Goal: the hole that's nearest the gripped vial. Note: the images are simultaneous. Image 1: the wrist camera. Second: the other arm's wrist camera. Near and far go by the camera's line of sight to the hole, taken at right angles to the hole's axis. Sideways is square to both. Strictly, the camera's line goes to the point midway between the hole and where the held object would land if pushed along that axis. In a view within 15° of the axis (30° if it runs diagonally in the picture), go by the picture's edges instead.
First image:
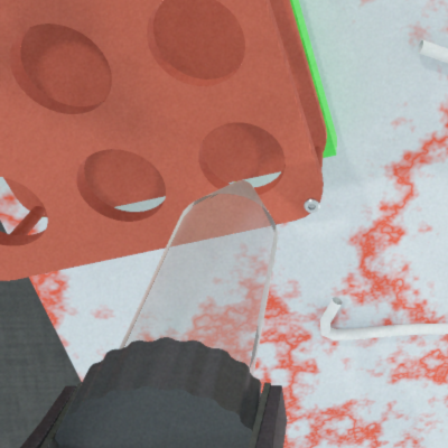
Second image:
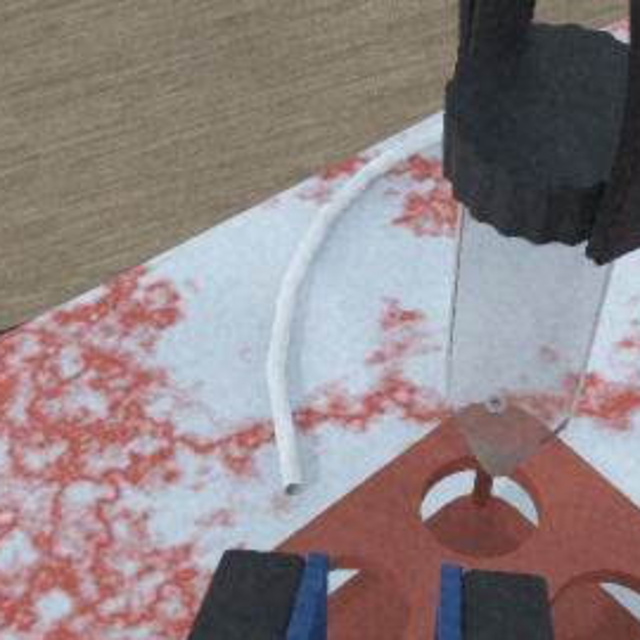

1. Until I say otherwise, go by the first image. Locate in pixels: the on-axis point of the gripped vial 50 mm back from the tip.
(208, 299)
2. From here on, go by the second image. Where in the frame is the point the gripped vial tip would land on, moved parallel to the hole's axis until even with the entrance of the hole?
(492, 493)
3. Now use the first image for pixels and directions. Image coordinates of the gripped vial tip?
(242, 189)
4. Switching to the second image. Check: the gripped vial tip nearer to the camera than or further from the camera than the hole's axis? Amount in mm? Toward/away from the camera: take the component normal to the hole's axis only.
further, 3.8 mm
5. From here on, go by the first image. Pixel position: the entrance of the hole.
(242, 161)
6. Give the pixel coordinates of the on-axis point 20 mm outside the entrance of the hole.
(231, 192)
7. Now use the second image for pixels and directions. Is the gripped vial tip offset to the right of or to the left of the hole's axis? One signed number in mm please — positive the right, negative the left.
+2.2
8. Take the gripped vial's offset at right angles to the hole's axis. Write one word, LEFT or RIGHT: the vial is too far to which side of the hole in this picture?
RIGHT
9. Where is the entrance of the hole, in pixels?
(480, 505)
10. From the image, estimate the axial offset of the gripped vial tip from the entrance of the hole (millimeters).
11.4 mm
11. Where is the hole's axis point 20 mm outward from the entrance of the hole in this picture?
(489, 453)
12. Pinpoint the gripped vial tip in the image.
(497, 464)
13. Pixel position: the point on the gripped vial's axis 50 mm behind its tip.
(526, 298)
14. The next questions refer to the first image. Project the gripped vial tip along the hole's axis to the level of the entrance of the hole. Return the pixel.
(248, 171)
